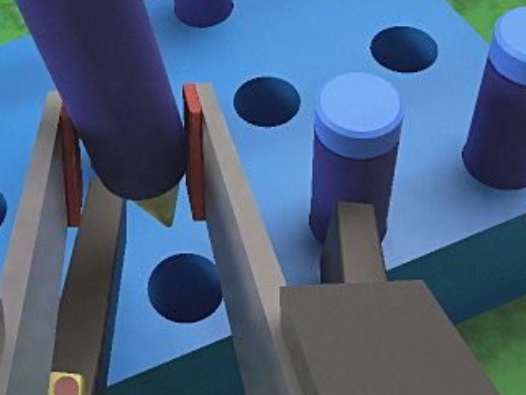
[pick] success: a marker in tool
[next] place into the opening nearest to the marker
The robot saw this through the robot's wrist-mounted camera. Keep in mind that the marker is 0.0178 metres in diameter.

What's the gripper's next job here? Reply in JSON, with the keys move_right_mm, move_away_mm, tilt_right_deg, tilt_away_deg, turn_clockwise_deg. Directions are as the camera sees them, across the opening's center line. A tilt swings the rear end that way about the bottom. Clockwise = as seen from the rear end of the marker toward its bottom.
{"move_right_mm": 1.4, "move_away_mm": 4.2, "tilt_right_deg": 6, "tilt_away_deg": 2, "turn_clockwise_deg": 0}
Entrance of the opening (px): (185, 287)
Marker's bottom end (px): (168, 223)
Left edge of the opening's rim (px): (147, 293)
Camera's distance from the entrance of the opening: 21.5 cm
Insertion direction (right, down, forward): [0.15, 0.68, 0.72]
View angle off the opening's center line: 29°
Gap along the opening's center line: 34.8 mm
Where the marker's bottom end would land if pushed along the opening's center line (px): (182, 304)
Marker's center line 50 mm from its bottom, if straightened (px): (140, 58)
